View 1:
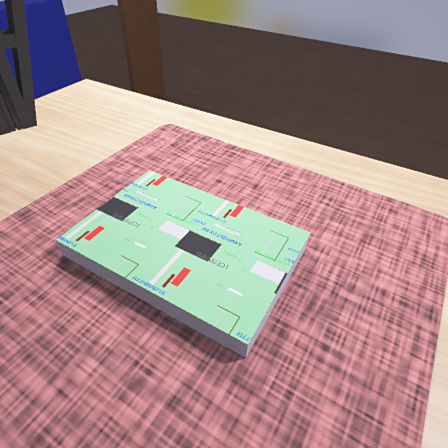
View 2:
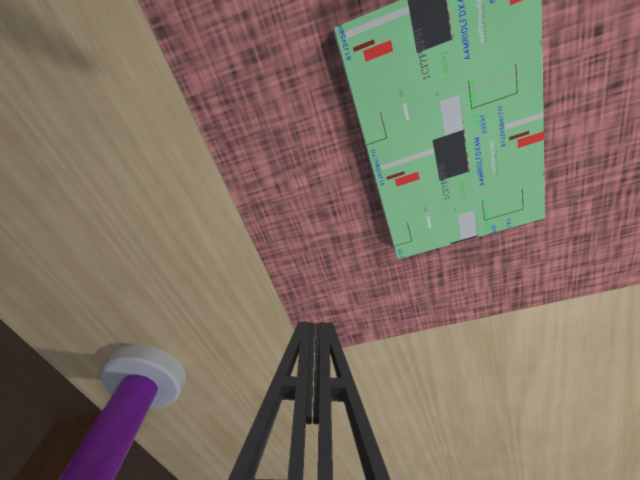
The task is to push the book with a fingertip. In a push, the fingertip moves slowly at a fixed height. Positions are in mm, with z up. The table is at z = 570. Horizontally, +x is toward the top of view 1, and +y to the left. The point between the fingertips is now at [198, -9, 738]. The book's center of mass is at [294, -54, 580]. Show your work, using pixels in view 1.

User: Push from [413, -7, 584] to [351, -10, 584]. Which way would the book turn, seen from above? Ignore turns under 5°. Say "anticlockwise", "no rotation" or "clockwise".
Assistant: Center of mass: [187, 244]
Path: [153, 164] to [147, 199]
Looking along the push, its line passes 42 mm right of the center of mass.
Pushing on the right turns it counterclockwise.
Answer: anticlockwise
